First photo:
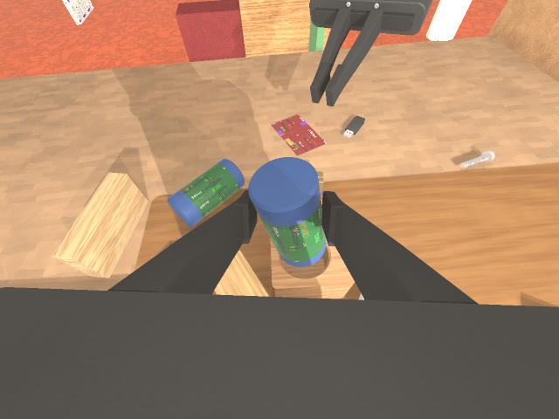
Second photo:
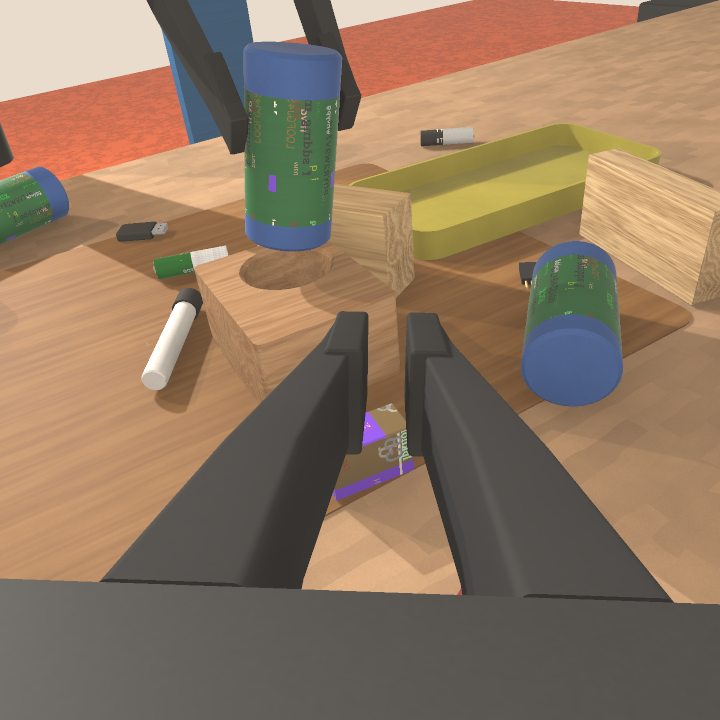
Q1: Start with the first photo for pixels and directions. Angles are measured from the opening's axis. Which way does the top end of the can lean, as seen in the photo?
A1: Left
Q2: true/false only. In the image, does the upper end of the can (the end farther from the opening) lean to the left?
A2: true
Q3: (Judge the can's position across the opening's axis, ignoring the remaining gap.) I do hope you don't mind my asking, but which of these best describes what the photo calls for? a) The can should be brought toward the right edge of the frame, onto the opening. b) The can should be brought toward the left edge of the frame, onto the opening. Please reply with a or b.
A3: a
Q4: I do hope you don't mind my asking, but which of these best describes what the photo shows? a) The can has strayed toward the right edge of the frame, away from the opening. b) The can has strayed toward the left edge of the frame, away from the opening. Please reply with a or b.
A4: b
